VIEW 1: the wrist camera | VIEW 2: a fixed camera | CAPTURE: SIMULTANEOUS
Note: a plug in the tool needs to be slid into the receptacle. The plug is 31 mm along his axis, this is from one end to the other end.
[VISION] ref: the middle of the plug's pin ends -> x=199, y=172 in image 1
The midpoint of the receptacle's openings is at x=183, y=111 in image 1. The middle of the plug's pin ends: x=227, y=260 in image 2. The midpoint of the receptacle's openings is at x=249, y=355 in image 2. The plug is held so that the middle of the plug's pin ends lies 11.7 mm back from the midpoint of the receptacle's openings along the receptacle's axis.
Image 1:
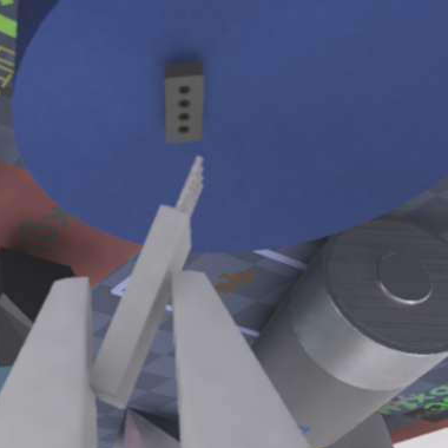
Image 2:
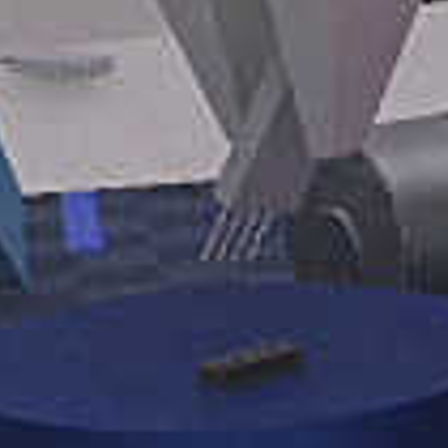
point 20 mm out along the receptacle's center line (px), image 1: x=196, y=233
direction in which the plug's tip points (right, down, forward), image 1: [0.40, -0.89, 0.21]
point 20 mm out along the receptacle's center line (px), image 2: x=237, y=190
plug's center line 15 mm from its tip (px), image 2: x=277, y=150
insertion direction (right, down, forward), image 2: [0.05, 0.95, 0.29]
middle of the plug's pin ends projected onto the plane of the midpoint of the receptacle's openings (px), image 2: x=234, y=356
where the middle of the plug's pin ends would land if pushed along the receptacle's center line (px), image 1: x=191, y=102
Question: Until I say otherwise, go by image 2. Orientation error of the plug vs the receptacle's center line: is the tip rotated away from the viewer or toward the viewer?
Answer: away
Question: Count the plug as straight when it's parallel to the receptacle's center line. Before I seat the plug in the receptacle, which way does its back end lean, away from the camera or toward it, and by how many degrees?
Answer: Toward the camera, by 11.0 degrees.
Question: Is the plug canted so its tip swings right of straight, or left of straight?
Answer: Left
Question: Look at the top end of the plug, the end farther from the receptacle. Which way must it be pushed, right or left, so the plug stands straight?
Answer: Left
